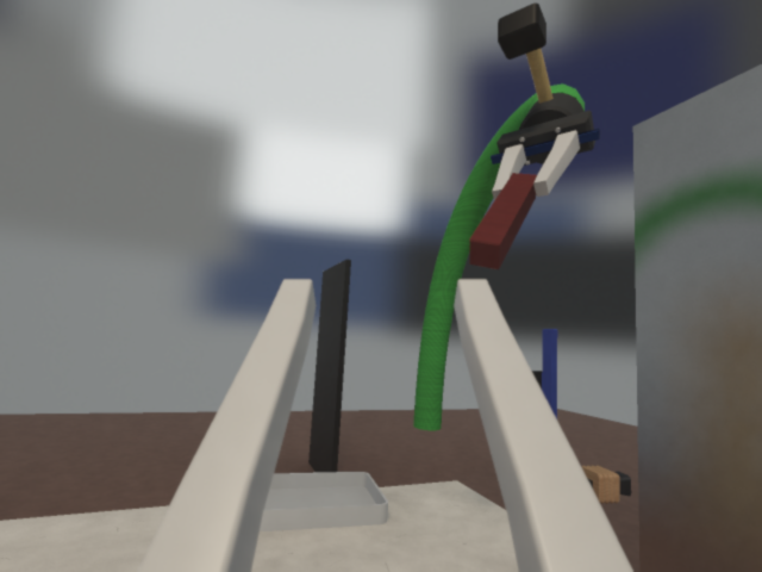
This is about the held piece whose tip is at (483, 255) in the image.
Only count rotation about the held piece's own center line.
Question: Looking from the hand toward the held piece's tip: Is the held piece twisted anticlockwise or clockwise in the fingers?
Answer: anticlockwise
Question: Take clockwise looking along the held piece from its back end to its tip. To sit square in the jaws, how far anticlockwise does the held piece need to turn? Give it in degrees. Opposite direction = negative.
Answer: -17
